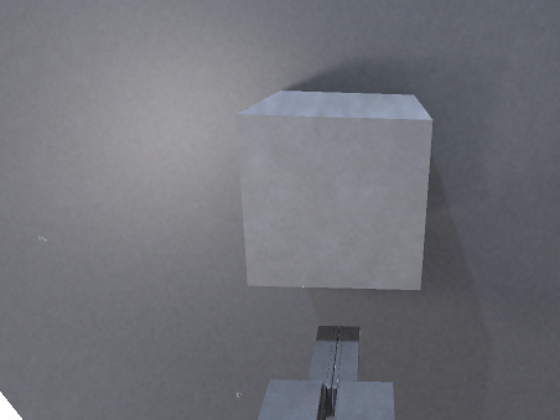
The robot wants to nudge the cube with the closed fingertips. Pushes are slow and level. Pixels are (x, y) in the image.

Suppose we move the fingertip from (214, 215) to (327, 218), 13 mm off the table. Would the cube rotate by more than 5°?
Yes

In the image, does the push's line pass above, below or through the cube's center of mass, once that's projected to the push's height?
Below it
